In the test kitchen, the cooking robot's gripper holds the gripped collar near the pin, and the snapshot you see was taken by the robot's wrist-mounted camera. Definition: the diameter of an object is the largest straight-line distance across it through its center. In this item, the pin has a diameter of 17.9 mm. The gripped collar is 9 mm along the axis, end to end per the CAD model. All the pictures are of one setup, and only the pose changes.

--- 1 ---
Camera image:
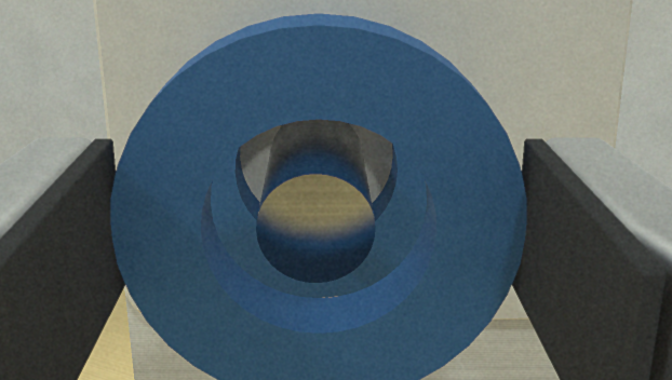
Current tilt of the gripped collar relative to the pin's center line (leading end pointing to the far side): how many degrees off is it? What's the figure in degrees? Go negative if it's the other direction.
-1

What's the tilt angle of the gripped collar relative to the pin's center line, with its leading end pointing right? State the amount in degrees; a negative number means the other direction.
0

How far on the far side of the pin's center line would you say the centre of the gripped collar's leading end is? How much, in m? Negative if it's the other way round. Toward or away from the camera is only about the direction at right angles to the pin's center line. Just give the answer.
-0.0074
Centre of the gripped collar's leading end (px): (318, 203)
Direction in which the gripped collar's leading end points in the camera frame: [0.00, -0.32, 0.95]

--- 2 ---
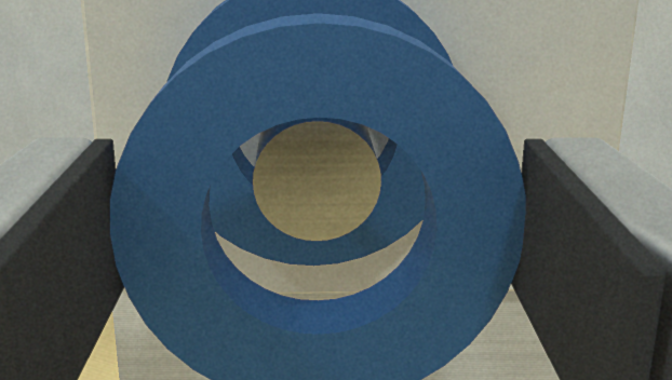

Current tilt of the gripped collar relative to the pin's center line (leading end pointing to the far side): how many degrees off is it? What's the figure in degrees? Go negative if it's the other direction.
1

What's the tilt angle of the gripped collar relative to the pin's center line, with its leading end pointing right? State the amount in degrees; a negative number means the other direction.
0

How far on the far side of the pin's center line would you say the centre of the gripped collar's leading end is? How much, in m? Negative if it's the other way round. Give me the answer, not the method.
0.0022
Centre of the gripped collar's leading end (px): (317, 204)
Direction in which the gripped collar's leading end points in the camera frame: [-0.03, -0.29, 0.96]

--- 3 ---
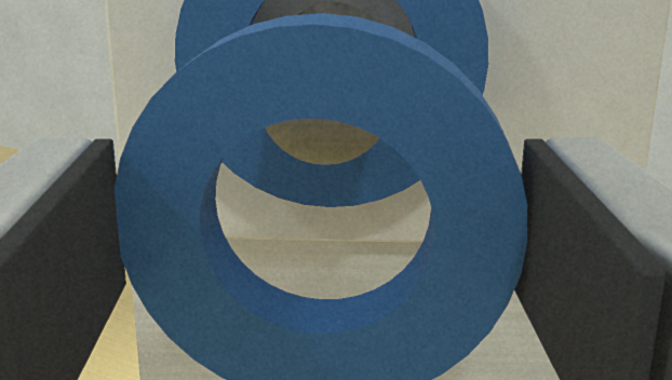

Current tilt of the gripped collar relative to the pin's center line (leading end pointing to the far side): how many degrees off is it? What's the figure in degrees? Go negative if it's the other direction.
0

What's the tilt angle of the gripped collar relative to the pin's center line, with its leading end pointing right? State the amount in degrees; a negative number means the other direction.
3

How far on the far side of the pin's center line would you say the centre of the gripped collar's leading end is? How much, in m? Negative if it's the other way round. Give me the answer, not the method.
0.0139
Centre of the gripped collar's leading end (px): (321, 203)
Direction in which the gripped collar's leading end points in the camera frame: [0.10, -0.30, 0.95]

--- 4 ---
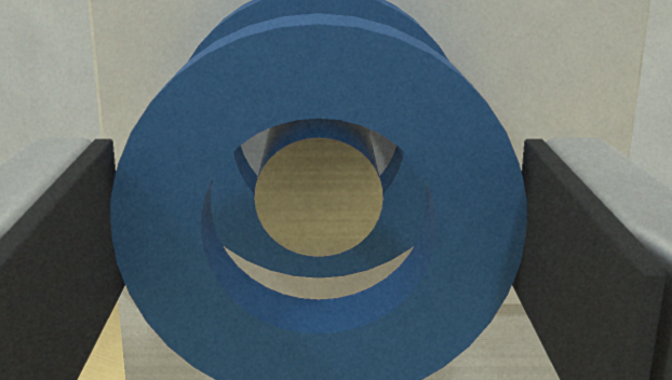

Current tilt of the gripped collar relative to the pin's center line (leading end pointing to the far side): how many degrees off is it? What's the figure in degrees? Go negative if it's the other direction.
0

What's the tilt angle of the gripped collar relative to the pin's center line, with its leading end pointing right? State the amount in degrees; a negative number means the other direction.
0

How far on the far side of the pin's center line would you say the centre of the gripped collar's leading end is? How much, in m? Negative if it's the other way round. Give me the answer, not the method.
0.0000
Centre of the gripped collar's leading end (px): (318, 203)
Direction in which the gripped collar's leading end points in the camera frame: [0.00, -0.30, 0.95]

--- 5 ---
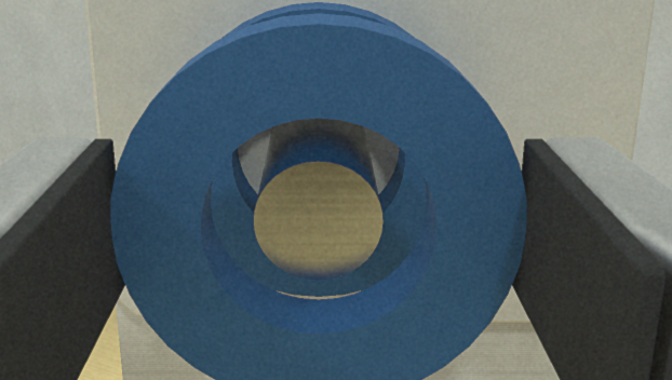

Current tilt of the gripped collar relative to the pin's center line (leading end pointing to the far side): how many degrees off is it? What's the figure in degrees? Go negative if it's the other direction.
0

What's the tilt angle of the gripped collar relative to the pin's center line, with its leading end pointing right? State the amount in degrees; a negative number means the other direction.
0

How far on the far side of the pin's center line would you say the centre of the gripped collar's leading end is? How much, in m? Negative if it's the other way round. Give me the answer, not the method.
-0.0028
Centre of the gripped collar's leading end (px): (318, 203)
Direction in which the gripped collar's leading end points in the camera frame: [0.00, -0.30, 0.95]

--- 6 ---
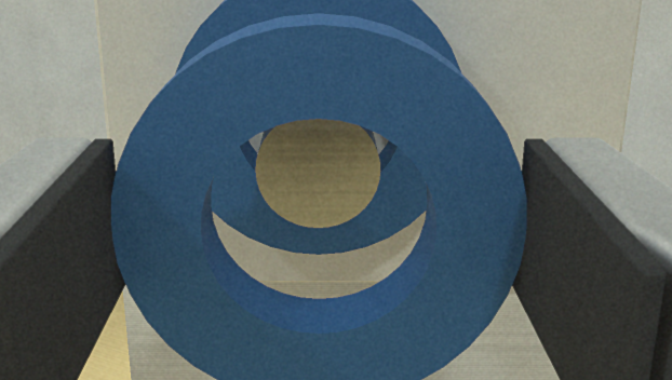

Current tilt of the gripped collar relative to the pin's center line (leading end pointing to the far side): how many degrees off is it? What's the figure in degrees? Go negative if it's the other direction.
0

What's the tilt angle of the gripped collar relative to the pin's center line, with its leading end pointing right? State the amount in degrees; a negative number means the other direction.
0

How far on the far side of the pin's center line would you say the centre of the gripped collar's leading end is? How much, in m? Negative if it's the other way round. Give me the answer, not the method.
0.0027
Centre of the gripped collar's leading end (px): (318, 203)
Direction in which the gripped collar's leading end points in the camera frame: [0.01, -0.31, 0.95]

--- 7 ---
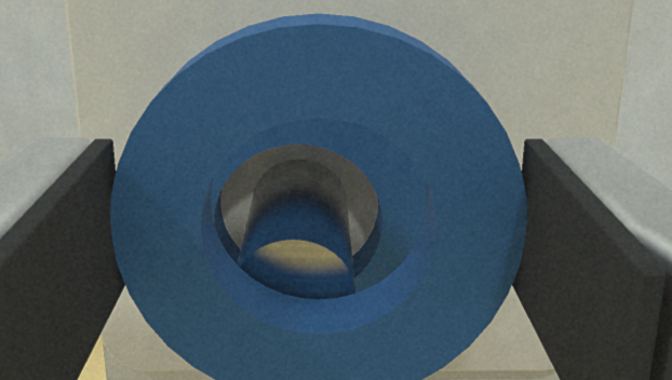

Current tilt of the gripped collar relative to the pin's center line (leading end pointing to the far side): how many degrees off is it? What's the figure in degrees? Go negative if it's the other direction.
0

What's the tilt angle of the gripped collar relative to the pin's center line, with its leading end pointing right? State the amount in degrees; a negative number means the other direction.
0

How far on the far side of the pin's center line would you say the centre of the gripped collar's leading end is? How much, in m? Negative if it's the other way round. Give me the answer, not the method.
-0.0147
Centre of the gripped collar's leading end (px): (318, 203)
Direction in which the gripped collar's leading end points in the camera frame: [0.00, -0.30, 0.95]

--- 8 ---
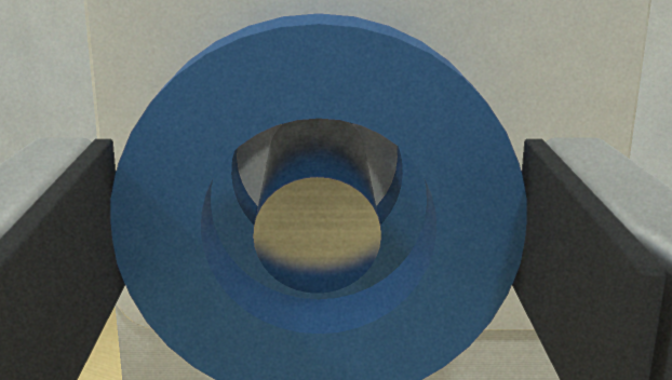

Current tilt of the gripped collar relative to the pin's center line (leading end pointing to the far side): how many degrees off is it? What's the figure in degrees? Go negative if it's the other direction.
0

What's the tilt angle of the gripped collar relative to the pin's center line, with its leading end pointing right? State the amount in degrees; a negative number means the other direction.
0

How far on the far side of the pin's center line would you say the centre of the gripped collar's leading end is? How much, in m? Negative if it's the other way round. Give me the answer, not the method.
-0.0053
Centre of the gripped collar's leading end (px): (318, 203)
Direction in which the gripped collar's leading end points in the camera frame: [0.00, -0.30, 0.95]
